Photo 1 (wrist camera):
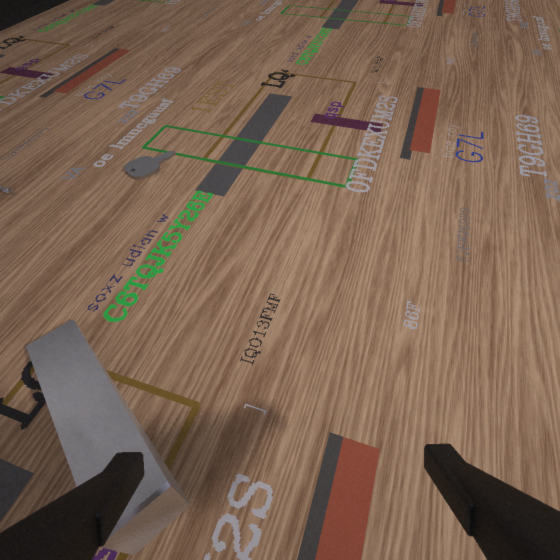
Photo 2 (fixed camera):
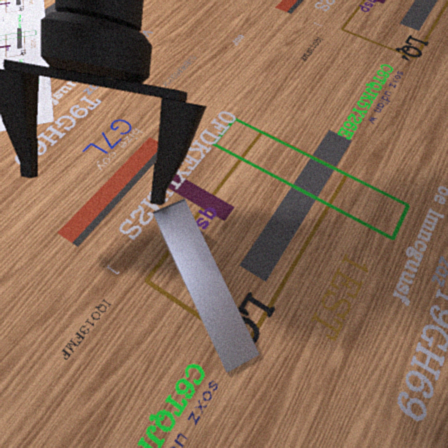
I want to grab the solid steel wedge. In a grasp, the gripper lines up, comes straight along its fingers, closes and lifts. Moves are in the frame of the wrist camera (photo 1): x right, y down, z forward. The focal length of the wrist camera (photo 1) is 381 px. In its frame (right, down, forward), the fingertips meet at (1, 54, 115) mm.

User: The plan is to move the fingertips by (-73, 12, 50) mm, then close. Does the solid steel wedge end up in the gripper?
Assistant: Yes.

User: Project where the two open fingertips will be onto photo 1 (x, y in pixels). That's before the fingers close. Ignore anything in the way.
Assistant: (16, 435) and (210, 430)

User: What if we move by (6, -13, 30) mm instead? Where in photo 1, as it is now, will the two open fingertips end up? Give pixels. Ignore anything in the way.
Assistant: (187, 391) and (407, 385)

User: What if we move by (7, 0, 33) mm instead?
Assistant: (191, 422) and (408, 417)
